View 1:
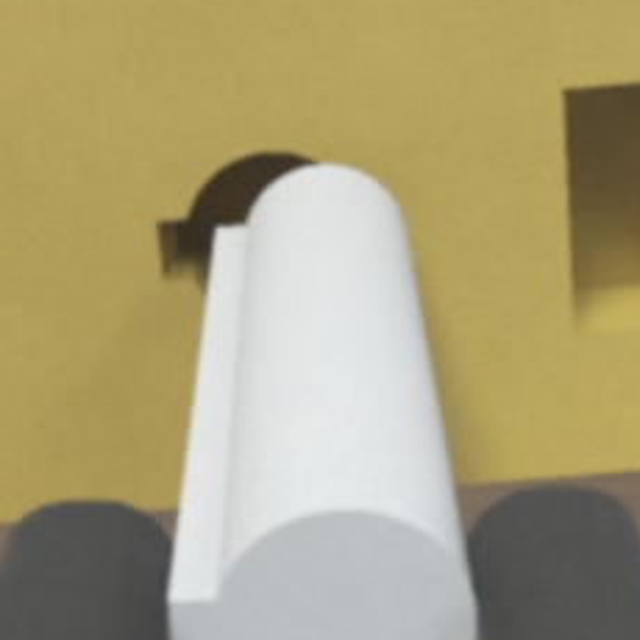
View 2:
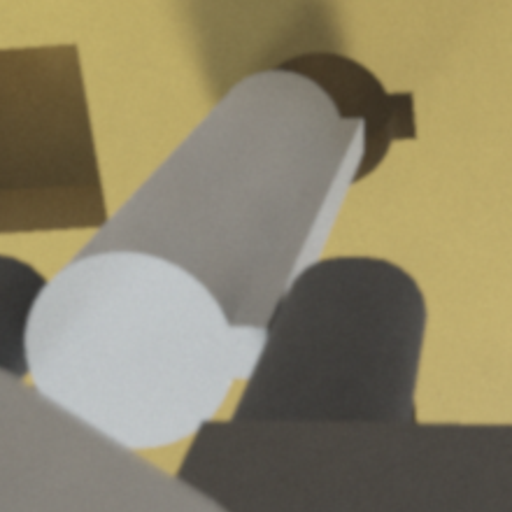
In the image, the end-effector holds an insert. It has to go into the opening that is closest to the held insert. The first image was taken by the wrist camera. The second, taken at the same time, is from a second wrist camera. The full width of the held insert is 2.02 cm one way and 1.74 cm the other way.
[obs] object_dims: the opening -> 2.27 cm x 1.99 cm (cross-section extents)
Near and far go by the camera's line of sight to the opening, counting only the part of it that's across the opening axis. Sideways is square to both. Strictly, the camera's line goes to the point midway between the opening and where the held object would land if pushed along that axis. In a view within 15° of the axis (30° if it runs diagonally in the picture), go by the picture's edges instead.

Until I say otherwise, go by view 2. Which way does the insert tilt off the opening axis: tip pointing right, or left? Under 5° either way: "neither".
neither
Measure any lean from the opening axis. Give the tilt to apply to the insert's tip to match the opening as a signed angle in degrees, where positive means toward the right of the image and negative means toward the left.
-3°
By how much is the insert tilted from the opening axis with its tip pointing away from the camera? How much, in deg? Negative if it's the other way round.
5
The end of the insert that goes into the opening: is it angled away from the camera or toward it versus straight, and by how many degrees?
Away from the camera, 5°
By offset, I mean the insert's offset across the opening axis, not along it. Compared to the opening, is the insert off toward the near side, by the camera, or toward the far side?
Toward the far side, 2.4 mm.
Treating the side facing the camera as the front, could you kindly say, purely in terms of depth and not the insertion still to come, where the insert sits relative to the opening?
Behind it
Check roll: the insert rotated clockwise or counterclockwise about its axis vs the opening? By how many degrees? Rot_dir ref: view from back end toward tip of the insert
4° clockwise
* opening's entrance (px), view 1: [274, 241]
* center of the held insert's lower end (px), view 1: [325, 244]
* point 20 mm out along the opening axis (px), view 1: [266, 285]
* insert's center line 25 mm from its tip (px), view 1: [329, 328]
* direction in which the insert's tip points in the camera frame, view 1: [0.00, -0.43, 0.90]
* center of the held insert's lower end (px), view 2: [278, 134]
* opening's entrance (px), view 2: [323, 121]
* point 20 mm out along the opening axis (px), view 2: [307, 172]
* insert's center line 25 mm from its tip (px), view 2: [245, 182]
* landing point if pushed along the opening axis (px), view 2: [282, 124]
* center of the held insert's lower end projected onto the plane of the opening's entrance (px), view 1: [325, 236]
